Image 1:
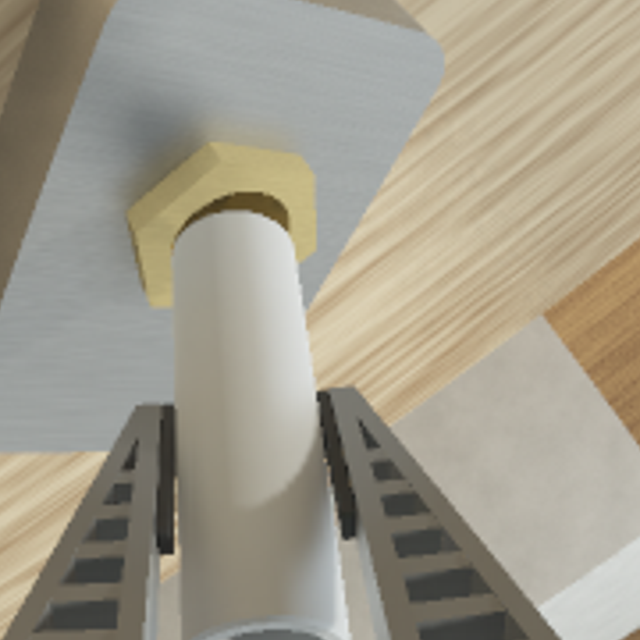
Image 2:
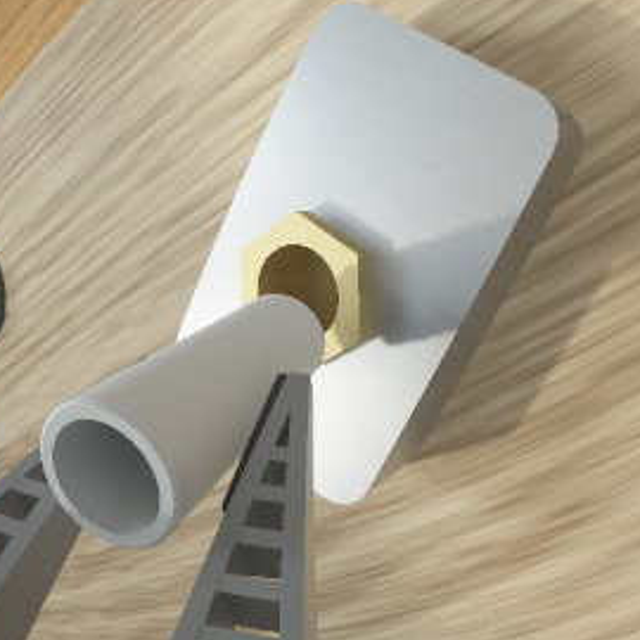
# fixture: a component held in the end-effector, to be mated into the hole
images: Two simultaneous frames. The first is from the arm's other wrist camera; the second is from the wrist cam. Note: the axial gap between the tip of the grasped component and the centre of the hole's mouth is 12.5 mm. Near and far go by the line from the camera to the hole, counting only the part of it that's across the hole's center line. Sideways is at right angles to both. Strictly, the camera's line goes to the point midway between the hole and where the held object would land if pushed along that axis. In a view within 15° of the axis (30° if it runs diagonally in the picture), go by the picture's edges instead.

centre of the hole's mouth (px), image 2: [296, 293]
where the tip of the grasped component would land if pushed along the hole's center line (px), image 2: [310, 332]
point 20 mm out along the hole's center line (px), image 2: [244, 302]
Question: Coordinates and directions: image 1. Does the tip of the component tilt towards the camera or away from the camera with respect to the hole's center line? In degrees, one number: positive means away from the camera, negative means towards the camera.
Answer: 9
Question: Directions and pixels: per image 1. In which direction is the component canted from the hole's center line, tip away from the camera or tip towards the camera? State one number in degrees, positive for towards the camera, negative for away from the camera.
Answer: -9
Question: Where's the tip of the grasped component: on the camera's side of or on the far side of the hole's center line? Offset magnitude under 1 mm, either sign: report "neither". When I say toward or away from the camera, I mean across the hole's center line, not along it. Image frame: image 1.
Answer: camera's side
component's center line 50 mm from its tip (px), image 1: [253, 497]
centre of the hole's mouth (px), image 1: [231, 242]
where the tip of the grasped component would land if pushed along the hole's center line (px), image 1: [207, 213]
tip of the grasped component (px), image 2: [279, 340]
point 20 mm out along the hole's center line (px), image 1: [272, 315]
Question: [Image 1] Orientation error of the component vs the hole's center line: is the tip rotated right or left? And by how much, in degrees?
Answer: right, 16°
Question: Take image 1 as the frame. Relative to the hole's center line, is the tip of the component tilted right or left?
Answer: right
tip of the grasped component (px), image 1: [233, 258]
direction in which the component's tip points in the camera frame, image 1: [-0.02, -0.69, 0.72]
